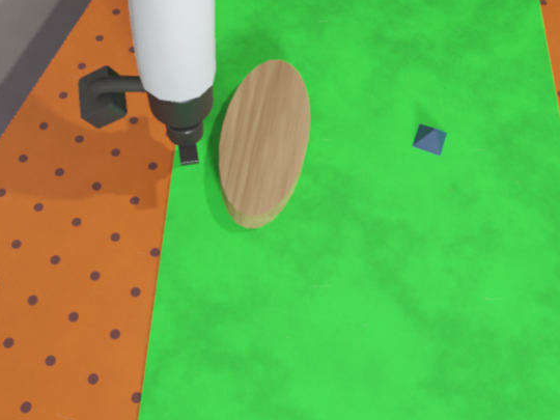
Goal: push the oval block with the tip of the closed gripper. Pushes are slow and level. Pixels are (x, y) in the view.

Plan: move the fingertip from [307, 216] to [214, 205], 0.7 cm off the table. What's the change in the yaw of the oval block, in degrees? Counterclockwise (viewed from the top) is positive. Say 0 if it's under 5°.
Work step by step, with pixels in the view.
In the view, it goes mostly left.
The center of mass is at [264, 140]. Projected to the push's height, it's at [264, 145].
The push's line passes below the center of mass.
Pushing left, below the center of mass, turns it clockwise.
Answer: -34
